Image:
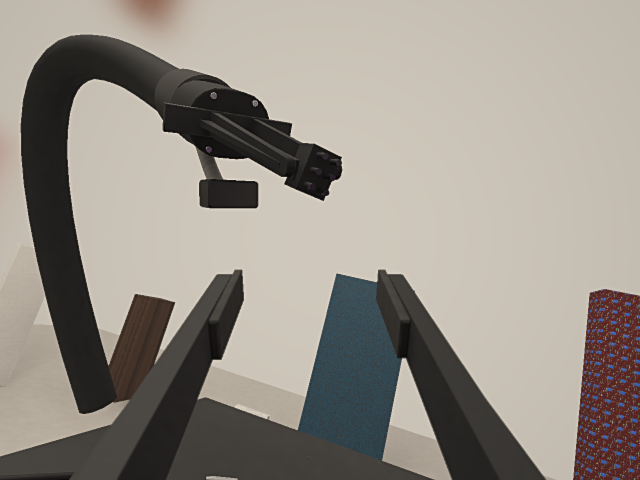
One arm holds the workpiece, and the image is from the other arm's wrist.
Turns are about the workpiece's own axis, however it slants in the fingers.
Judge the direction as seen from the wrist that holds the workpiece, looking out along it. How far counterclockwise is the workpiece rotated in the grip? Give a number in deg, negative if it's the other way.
18
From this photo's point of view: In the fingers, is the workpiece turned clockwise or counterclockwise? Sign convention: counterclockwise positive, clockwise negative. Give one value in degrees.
-18
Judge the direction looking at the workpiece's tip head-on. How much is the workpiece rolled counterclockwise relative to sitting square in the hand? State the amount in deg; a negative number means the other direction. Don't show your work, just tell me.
-18
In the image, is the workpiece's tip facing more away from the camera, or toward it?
Toward
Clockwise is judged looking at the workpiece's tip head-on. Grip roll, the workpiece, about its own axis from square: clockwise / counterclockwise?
Clockwise
